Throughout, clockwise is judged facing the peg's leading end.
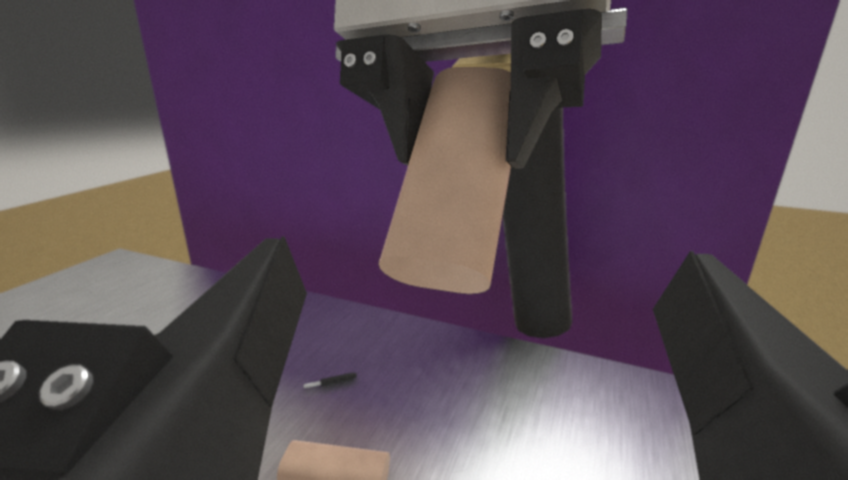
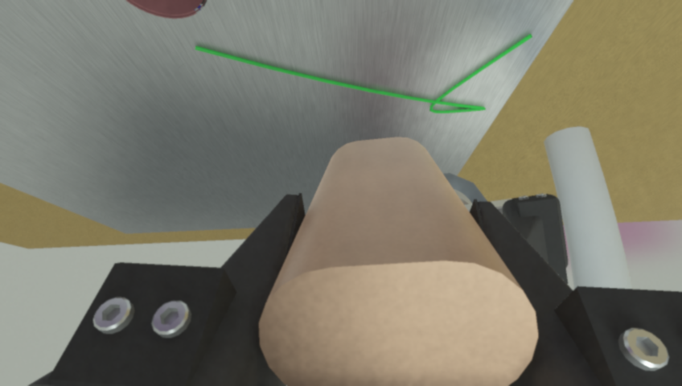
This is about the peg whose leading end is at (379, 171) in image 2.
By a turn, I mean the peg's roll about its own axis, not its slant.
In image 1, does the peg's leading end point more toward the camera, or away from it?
Toward
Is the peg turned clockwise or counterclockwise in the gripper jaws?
Clockwise
